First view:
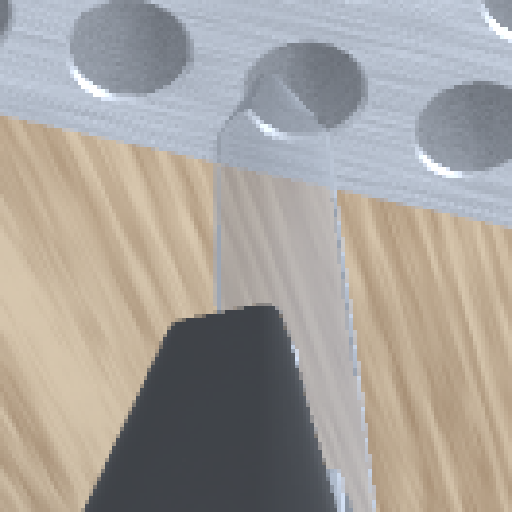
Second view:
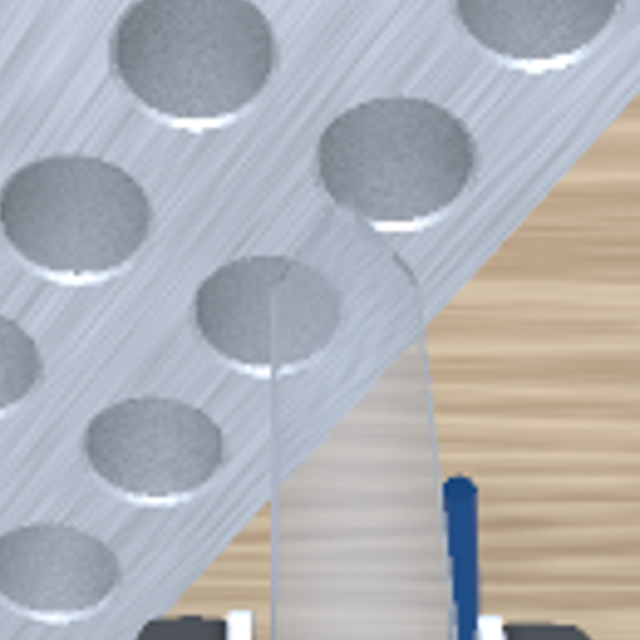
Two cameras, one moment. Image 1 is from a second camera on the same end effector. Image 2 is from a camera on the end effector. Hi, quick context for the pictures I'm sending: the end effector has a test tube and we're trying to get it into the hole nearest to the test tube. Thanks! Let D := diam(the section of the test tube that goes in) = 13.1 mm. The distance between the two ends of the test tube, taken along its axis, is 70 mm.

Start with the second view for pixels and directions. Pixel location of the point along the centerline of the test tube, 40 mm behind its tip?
(359, 558)

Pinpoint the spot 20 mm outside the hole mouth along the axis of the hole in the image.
(409, 309)

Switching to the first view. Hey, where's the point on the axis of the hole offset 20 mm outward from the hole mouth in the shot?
(317, 209)

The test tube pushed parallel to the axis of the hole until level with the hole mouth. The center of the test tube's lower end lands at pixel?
(266, 67)

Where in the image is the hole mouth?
(304, 92)

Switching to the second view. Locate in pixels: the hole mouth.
(395, 166)

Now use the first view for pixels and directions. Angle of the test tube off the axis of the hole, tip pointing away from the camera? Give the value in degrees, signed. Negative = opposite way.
0

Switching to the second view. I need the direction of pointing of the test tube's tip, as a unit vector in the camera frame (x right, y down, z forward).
[0.02, -0.49, 0.87]

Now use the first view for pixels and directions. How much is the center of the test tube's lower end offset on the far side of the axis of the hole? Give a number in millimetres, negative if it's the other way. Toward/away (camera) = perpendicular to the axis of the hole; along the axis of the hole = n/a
-4

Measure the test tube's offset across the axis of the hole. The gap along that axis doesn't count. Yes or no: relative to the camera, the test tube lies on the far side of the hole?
No

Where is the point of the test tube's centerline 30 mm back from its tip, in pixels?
(281, 274)

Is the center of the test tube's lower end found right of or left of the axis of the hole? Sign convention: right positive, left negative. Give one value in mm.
-4

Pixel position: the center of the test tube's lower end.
(268, 83)

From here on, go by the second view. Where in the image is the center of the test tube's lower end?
(342, 215)

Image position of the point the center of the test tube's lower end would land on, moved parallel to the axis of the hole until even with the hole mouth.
(340, 195)

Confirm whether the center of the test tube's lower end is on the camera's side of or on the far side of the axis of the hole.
far side

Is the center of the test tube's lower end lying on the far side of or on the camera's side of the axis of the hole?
far side
